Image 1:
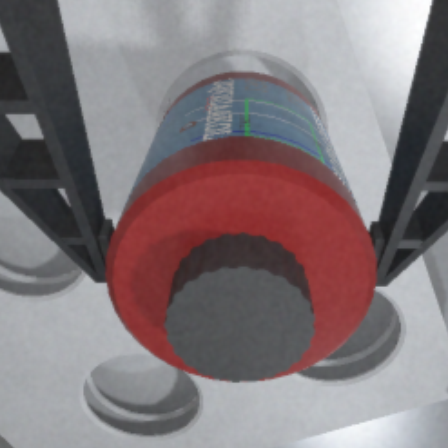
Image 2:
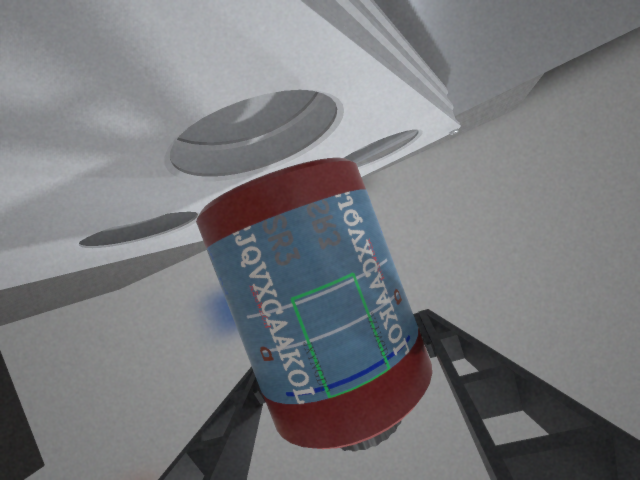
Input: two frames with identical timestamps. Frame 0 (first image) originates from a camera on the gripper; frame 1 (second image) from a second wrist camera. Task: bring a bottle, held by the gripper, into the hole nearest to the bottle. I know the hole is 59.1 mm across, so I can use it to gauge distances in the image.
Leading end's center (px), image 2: [277, 191]
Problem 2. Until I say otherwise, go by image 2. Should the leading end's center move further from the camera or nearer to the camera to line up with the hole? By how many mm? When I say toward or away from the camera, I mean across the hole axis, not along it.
0.0 mm
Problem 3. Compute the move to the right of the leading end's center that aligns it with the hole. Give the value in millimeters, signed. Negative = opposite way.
0.0
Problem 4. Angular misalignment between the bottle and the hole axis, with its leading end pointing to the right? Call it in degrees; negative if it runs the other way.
-0.2
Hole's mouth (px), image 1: [241, 140]
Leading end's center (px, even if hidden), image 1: [241, 158]
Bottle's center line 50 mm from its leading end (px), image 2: [327, 322]
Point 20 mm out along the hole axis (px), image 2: [280, 198]
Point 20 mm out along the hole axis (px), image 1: [240, 161]
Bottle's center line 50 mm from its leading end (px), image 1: [240, 233]
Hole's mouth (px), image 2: [260, 145]
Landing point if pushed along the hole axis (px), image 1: [241, 140]
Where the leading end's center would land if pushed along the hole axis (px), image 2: [260, 145]
